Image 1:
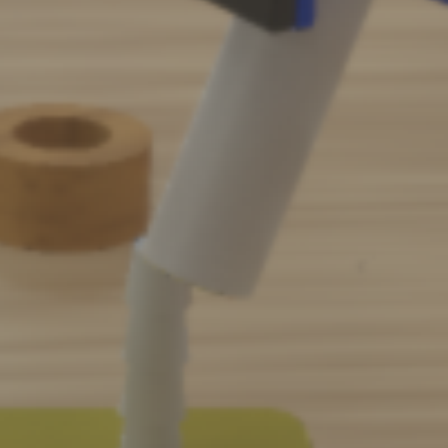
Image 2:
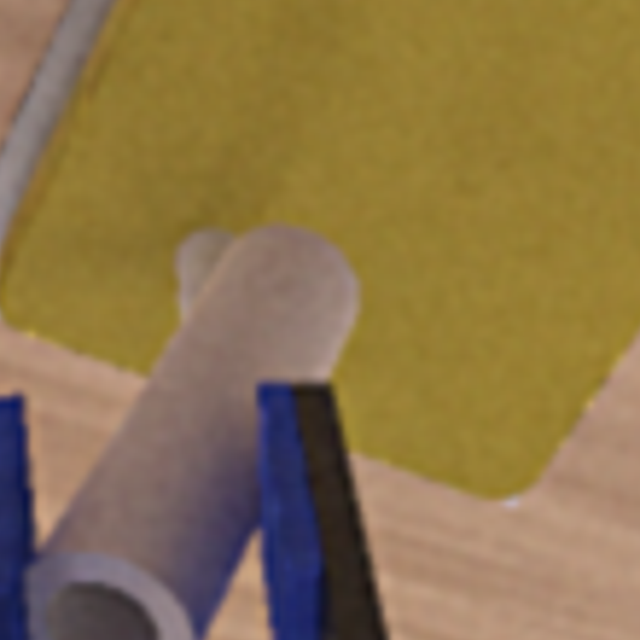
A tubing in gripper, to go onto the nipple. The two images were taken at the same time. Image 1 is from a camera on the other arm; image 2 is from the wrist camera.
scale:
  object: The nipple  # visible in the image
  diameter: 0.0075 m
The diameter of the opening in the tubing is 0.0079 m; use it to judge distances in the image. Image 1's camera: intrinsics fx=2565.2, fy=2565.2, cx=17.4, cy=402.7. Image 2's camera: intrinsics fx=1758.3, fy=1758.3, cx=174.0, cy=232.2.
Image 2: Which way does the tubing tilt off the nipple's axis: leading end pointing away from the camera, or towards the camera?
away
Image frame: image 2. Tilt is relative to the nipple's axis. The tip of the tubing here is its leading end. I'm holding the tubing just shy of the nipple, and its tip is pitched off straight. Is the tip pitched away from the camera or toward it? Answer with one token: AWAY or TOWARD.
AWAY
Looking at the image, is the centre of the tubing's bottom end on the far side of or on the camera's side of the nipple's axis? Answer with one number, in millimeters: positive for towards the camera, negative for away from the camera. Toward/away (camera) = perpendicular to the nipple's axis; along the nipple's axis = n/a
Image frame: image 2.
+14
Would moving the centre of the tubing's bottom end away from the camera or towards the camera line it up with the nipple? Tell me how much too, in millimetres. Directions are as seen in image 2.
away, 14 mm
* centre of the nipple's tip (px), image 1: (161, 245)
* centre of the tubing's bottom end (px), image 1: (196, 275)
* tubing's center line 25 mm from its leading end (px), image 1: (287, 46)
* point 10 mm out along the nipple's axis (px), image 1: (165, 158)
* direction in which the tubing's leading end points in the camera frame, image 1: [-0.35, 0.90, 0.27]
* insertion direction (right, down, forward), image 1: [-0.02, 0.90, 0.44]
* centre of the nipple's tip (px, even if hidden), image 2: (230, 409)
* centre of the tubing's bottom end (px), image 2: (289, 287)
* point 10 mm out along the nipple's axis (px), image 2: (238, 475)
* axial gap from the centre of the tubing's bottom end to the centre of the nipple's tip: 3 mm
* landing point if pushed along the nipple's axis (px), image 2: (285, 270)
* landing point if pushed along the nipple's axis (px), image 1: (194, 302)
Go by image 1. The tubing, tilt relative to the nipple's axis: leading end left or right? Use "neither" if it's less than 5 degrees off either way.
left
